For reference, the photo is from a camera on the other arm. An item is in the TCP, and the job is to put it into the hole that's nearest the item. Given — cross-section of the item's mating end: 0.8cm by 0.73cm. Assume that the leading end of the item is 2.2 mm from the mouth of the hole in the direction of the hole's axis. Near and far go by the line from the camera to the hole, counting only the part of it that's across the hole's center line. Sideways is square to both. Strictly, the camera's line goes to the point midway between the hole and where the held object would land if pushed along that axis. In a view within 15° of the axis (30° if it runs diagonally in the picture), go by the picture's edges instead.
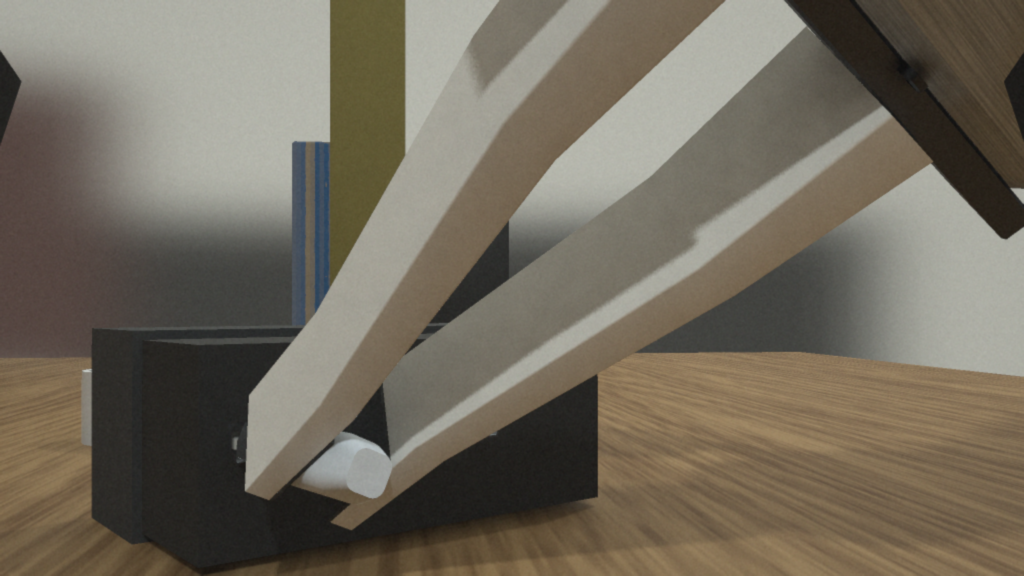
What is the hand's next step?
Turn the item 25 deg counterclockwise, as seen from its tail end. Then guide it straight in.

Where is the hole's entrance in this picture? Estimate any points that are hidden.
(250, 443)

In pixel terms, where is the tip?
(254, 444)

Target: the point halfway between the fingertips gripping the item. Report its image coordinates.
(300, 461)

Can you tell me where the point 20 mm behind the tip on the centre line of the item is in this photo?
(297, 455)

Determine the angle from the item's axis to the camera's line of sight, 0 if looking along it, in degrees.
24

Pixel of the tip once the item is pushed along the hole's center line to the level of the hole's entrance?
(250, 443)

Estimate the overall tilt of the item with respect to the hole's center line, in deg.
1
